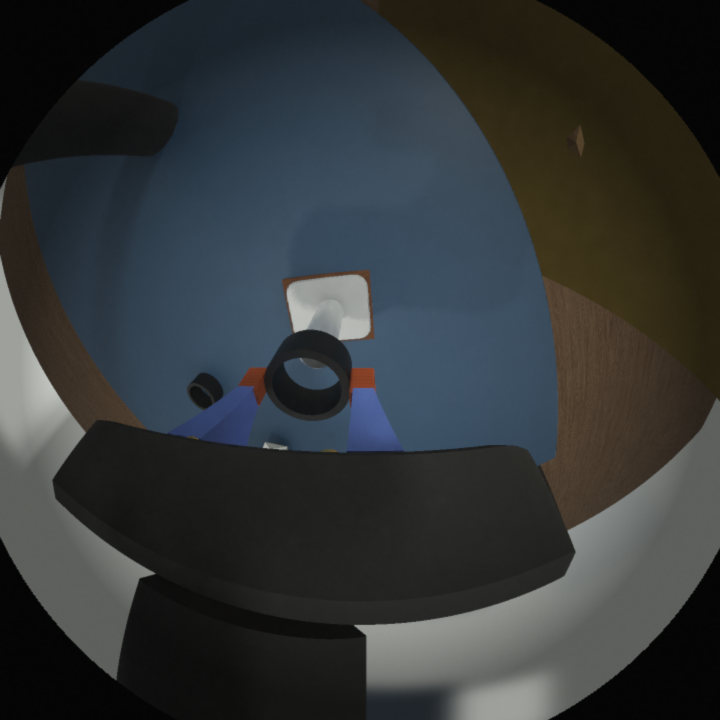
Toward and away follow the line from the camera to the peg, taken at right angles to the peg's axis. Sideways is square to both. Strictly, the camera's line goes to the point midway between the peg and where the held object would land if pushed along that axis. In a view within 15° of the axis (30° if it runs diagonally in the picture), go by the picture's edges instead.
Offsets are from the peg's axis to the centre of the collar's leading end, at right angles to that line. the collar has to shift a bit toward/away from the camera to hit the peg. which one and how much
toward, 1.4 mm

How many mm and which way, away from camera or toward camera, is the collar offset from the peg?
1.4 mm away from the camera.

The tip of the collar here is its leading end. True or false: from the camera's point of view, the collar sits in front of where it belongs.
False
